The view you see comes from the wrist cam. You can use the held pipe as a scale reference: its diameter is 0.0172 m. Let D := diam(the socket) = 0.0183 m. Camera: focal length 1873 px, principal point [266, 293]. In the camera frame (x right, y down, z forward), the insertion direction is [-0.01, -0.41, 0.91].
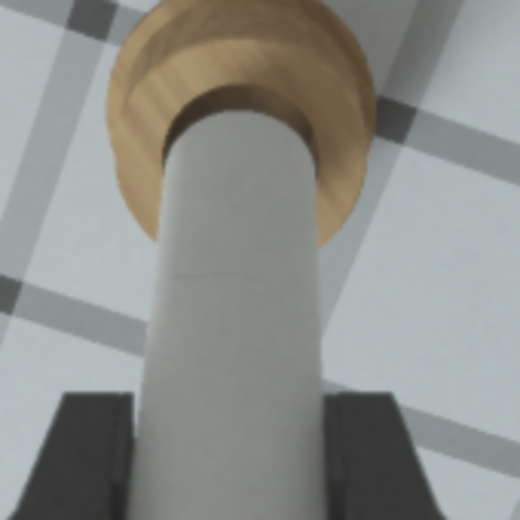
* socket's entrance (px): [240, 159]
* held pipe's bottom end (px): [240, 178]
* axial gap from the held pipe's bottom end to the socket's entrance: 3.8 mm
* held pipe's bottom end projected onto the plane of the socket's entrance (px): [240, 167]
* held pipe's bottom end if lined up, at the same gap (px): [240, 170]
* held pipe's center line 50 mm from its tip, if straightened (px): [238, 377]
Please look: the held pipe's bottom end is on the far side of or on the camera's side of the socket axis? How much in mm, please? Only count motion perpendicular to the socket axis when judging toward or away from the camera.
far side, 1.0 mm
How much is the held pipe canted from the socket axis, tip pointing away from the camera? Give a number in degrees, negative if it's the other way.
-7
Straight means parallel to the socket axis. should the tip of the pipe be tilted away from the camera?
yes
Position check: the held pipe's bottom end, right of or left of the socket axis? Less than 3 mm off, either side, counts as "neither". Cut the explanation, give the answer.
neither
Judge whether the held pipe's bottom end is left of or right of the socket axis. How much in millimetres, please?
left, 0.1 mm
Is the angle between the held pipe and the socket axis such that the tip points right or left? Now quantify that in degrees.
right, 1°
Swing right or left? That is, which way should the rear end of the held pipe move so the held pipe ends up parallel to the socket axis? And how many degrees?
right, 1°
